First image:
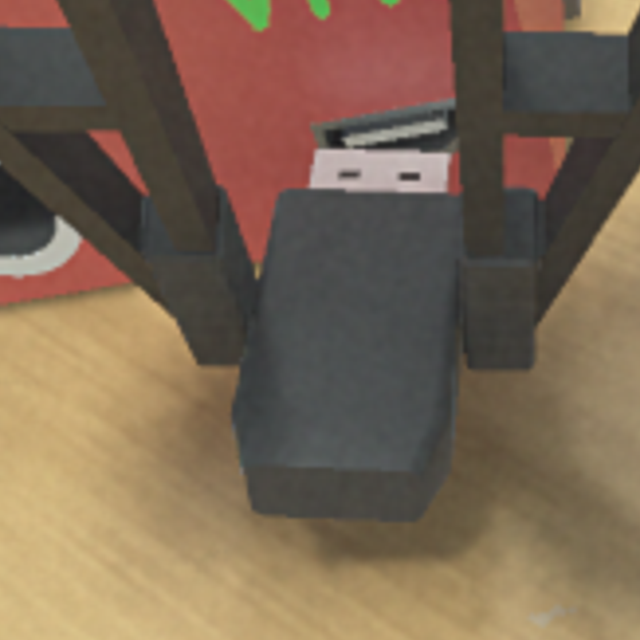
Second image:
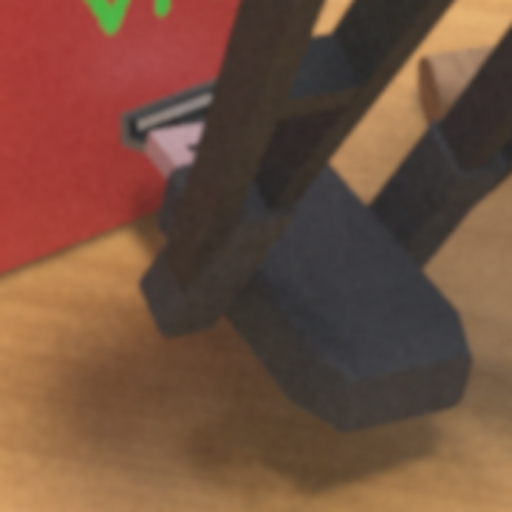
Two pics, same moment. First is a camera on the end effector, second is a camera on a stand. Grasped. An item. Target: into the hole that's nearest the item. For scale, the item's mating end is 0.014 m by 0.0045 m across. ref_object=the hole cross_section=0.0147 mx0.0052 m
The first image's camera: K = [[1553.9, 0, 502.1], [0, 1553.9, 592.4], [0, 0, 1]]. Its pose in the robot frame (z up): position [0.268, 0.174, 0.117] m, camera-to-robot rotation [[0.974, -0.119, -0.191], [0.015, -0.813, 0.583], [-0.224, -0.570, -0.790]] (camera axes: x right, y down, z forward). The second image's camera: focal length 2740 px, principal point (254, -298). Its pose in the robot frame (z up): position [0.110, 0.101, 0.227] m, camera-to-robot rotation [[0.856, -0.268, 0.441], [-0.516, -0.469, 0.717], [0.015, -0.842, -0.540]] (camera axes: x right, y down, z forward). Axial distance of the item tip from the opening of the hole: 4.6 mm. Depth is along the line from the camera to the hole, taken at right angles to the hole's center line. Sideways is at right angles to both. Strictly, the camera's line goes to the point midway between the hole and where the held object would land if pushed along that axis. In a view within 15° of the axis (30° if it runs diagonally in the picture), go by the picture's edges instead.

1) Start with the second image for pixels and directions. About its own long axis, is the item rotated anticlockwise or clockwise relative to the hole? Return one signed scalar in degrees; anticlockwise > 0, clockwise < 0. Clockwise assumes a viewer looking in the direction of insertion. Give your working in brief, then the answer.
Across its tip, its midline runs from (144, 146) to (249, 129)
Matched to the hole, that would run from (143, 157) to (251, 118)
So it's rolled about 13° clockwise
Answer: -13
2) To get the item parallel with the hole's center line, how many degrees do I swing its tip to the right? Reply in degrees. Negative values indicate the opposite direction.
-1
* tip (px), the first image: (384, 166)
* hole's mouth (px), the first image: (394, 138)
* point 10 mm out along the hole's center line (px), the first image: (389, 200)
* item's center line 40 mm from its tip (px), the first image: (341, 449)
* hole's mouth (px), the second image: (184, 113)
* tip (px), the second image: (197, 138)
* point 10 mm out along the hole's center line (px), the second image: (228, 164)
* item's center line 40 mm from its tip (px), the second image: (379, 361)
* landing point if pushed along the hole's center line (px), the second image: (178, 115)
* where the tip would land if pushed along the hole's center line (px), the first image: (387, 139)
